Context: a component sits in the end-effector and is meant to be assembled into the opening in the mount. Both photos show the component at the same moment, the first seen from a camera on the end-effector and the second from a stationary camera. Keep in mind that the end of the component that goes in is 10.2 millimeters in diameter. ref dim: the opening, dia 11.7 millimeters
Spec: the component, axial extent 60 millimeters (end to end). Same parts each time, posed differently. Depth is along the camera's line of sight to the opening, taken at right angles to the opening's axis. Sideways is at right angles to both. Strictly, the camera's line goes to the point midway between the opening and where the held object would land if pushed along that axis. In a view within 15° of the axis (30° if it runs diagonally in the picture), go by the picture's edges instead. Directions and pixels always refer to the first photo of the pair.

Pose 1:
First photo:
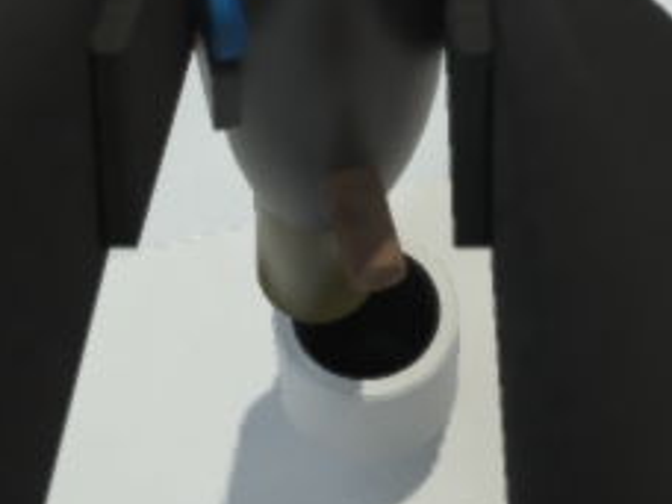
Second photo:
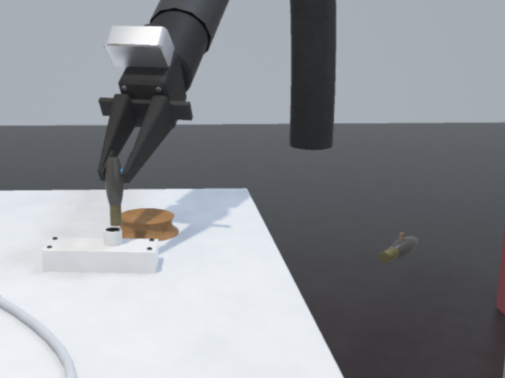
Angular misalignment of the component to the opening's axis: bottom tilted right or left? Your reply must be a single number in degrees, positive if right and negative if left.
-3
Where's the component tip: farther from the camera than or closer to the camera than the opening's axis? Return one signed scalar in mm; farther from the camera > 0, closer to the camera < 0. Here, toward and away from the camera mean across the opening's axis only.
2
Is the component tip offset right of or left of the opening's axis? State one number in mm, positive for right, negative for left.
-4
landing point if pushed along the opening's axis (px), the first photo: (318, 293)
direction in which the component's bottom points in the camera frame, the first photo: [-0.06, 0.58, 0.81]

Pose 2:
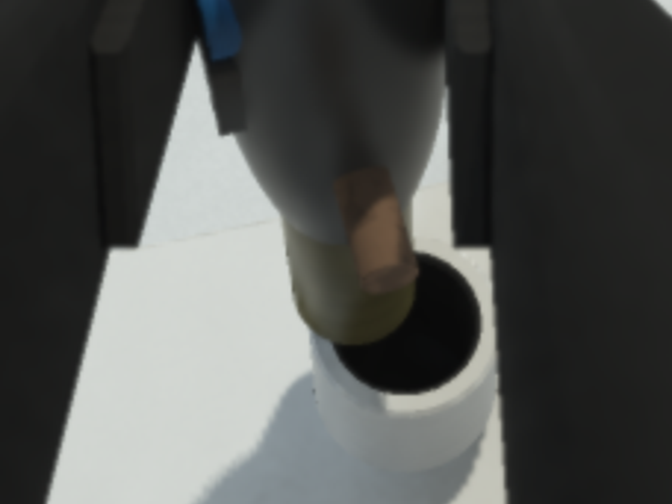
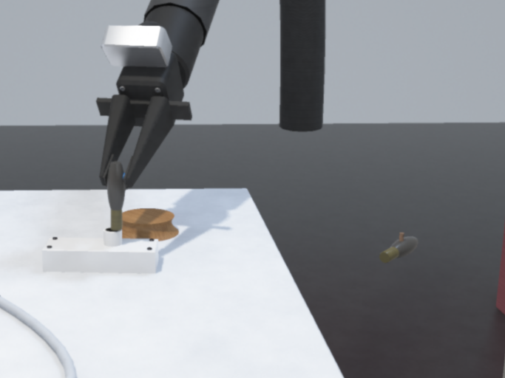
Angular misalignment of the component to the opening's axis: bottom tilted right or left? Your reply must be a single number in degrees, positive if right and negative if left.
1
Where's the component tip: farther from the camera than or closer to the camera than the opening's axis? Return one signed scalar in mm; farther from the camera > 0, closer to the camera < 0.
2
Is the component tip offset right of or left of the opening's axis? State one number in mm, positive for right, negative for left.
-4
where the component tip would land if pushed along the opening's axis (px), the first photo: (354, 298)
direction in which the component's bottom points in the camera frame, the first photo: [0.02, 0.62, 0.78]

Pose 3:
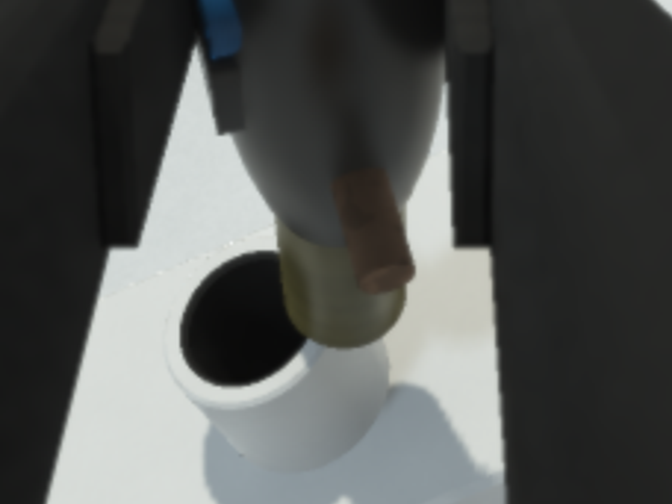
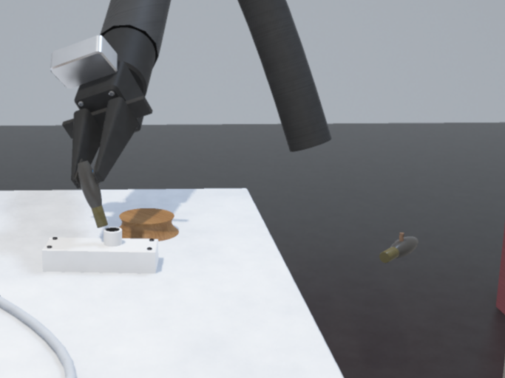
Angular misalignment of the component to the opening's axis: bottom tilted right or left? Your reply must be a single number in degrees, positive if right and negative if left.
-13
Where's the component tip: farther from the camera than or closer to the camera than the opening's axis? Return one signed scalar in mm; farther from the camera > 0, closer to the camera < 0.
-6
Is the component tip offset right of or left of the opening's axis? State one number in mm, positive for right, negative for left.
8
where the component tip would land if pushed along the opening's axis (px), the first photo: (353, 303)
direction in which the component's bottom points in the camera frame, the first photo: [0.00, 0.63, 0.78]

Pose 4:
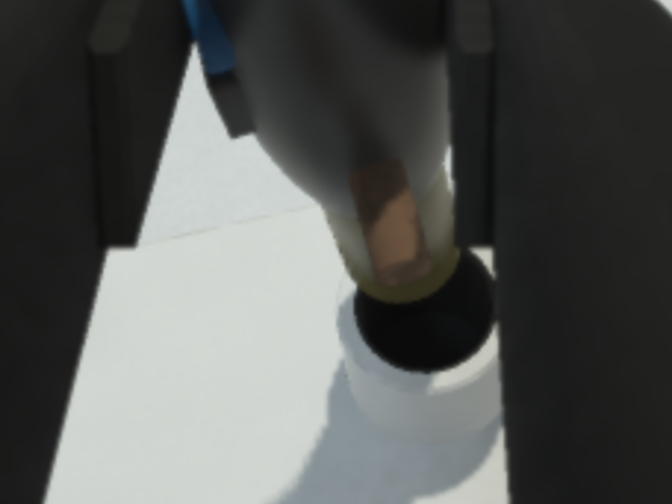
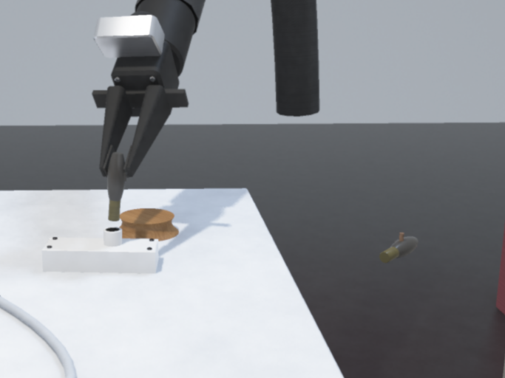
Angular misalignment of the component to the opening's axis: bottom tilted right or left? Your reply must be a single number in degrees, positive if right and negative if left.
4
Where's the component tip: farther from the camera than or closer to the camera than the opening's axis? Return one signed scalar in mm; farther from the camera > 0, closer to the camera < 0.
1
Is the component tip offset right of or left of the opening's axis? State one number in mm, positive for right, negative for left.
-1
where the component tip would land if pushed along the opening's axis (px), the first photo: (407, 290)
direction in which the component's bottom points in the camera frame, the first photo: [0.11, 0.55, 0.83]

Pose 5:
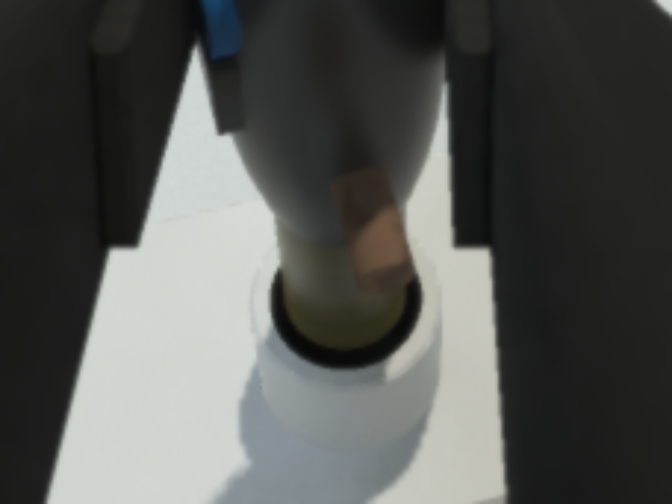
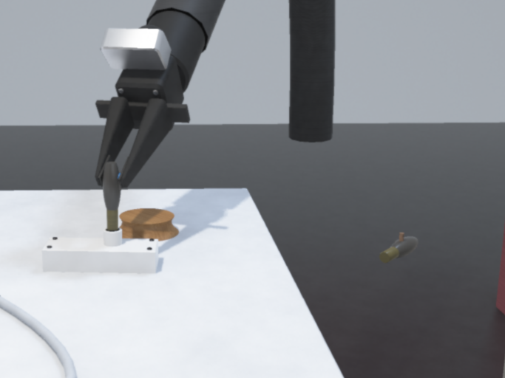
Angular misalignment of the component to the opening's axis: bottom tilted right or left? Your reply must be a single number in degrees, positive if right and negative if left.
0
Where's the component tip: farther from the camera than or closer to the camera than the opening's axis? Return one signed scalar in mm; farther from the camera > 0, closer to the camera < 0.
0
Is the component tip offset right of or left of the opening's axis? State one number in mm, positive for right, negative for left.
0
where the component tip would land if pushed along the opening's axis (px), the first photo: (345, 297)
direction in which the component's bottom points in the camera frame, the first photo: [0.00, 0.63, 0.78]

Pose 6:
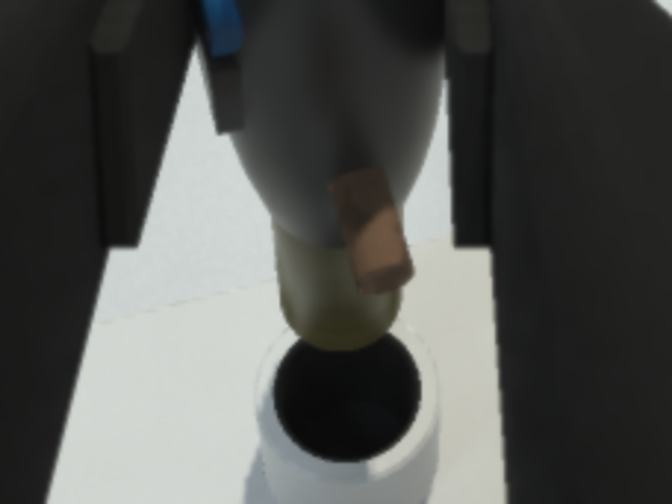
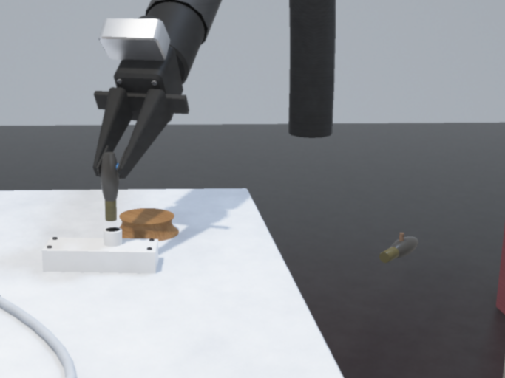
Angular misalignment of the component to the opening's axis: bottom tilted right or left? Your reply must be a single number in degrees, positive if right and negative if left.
0
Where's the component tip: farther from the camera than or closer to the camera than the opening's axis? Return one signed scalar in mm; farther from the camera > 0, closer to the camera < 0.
4
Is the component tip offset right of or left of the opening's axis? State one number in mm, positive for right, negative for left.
0
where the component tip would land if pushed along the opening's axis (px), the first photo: (344, 347)
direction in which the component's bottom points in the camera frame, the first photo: [-0.01, 0.63, 0.77]
